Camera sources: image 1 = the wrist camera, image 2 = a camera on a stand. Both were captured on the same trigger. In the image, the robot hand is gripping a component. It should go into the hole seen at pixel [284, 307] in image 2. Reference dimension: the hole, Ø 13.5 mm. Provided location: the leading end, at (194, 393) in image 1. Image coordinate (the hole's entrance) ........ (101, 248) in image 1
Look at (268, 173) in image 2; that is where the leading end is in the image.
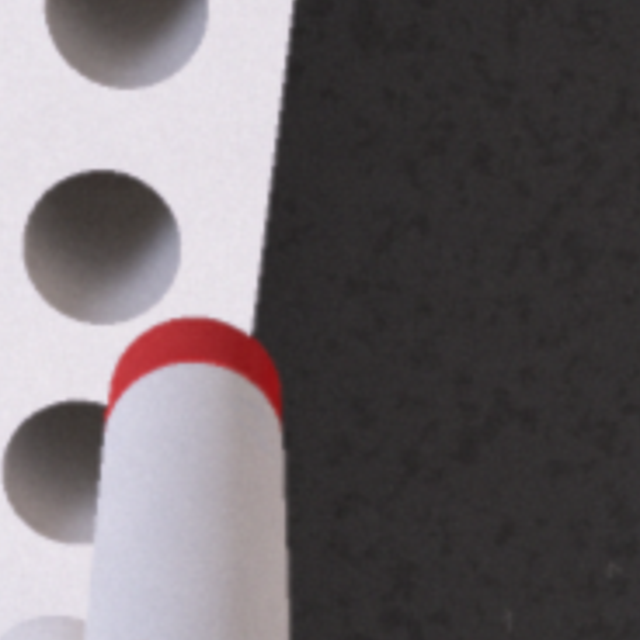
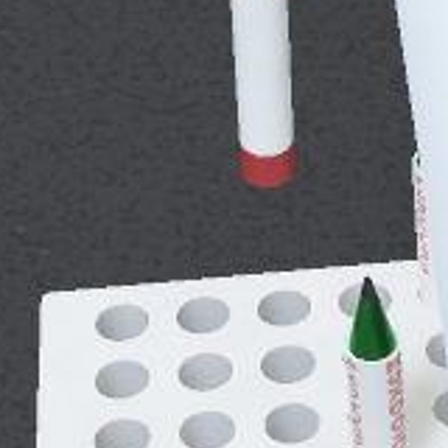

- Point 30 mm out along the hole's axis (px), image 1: (95, 355)
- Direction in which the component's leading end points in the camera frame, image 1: [0.01, -0.49, 0.87]
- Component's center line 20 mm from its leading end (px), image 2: (264, 108)
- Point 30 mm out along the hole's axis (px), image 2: (273, 217)
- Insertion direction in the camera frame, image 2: [0.03, 0.70, 0.71]
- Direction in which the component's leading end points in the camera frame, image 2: [-0.01, 0.69, 0.72]
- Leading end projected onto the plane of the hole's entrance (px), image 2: (281, 288)
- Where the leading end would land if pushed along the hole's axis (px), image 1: (189, 253)
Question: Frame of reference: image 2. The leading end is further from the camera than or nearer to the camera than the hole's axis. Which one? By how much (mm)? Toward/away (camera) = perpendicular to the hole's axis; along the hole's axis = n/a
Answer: 7.5 mm further
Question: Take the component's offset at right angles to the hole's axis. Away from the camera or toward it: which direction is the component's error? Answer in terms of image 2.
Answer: Away from the camera.
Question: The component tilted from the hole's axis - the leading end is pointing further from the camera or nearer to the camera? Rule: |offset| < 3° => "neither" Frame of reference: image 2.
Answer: neither
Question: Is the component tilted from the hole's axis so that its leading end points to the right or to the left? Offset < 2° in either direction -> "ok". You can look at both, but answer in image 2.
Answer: Left
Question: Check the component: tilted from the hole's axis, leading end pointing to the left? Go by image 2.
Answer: Yes
